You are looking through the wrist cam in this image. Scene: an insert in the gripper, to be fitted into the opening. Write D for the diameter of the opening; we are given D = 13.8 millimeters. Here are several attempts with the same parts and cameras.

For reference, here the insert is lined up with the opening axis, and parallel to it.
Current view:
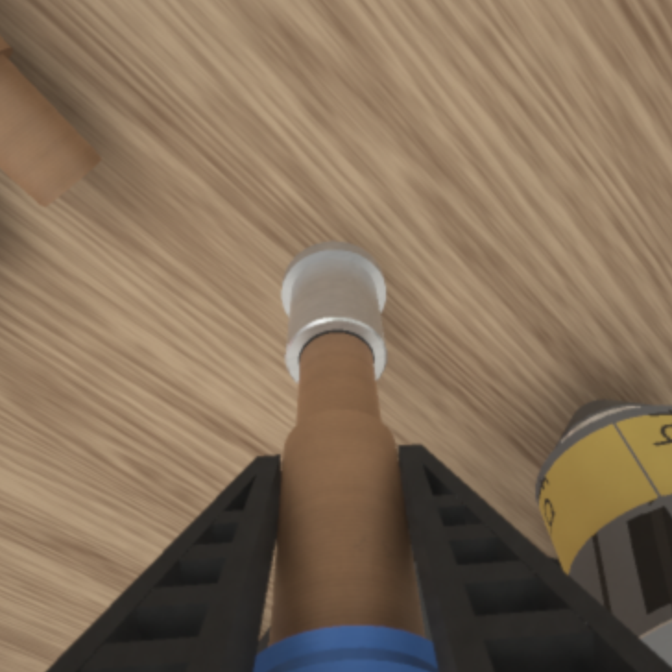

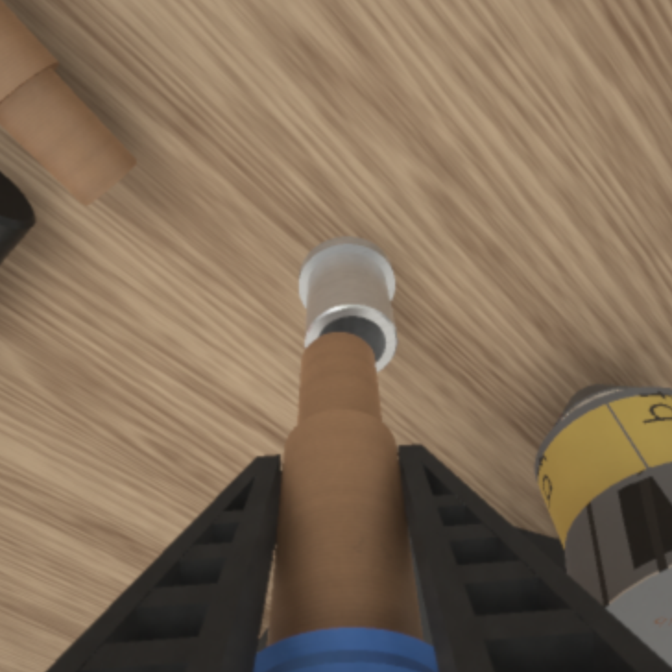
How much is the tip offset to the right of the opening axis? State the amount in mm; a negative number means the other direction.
-2.7
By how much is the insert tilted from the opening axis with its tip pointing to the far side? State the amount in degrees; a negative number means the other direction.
0
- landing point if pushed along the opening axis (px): (337, 330)

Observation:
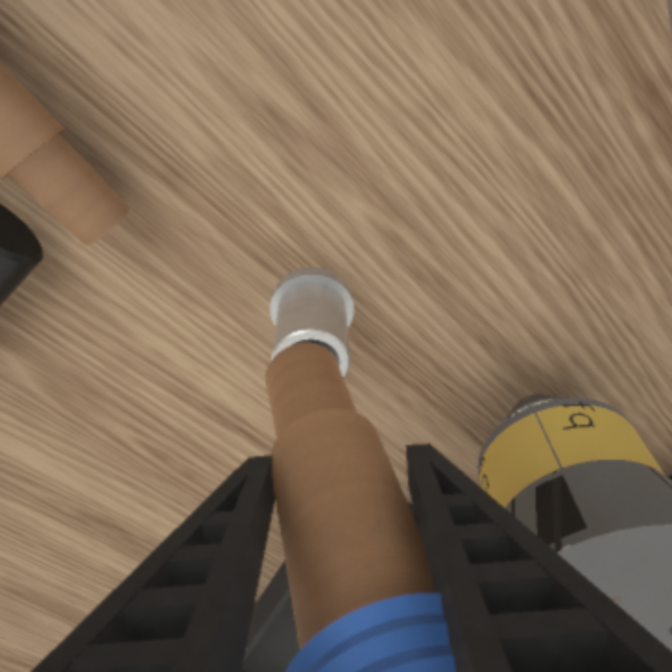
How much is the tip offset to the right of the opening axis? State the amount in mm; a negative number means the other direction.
-1.8
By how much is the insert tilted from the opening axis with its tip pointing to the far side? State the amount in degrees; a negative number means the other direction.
5
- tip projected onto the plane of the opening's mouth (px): (305, 300)

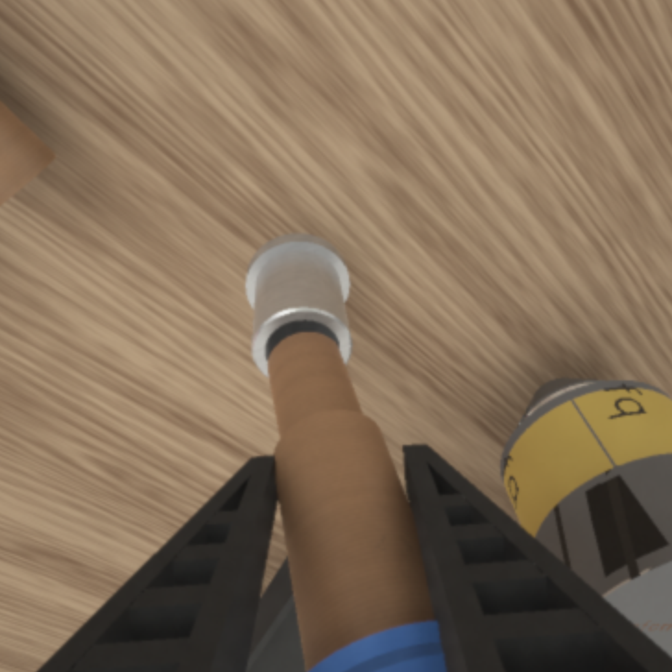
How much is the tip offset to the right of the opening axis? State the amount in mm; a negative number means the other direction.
0.1
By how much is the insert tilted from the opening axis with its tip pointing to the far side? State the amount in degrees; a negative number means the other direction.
-1
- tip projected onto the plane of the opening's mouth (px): (303, 350)
